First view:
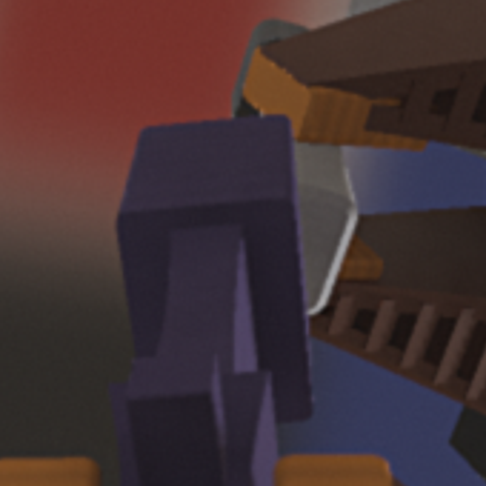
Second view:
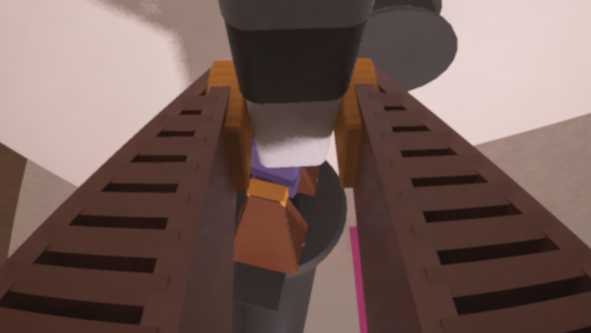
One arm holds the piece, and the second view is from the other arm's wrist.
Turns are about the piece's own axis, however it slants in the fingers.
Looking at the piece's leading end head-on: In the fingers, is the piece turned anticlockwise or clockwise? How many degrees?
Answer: 7° clockwise

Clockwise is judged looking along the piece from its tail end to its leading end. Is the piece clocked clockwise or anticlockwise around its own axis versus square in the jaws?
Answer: Anticlockwise

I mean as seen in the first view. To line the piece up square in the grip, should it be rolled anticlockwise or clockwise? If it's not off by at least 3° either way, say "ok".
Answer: Clockwise

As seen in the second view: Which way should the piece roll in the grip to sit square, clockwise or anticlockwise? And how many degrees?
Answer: 7° anticlockwise
